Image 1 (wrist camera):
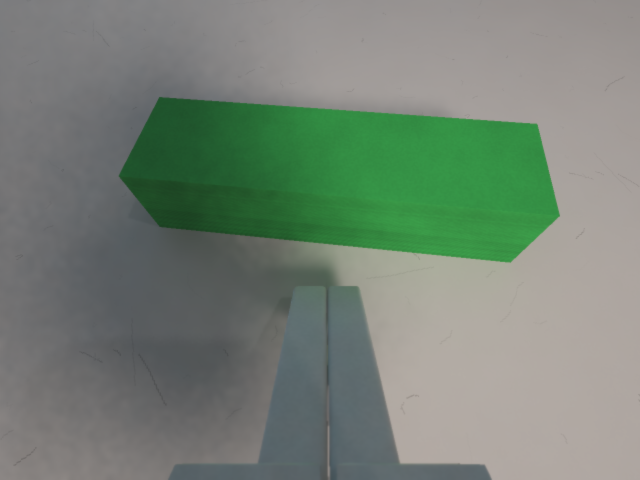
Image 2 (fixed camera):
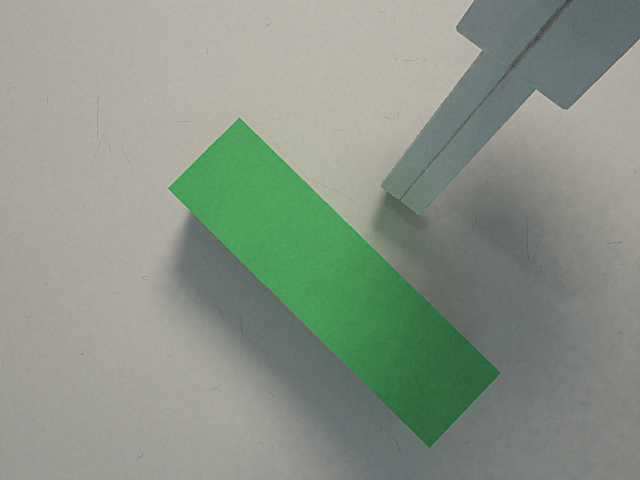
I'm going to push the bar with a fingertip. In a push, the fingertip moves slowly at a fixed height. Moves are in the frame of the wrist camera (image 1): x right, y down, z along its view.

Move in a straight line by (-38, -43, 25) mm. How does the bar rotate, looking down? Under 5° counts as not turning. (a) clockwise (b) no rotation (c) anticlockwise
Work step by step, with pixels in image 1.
The push goes from (327, 307) to (228, 185).
In image 1, it goes mostly up.
The center of mass is at (333, 179). Projected to the push's height, it's at (333, 188).
The push's line passes left of the center of mass.
Pushing up, left of the center of mass, turns it clockwise.
Answer: a

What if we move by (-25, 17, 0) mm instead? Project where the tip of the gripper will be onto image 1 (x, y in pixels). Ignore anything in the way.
(249, 362)
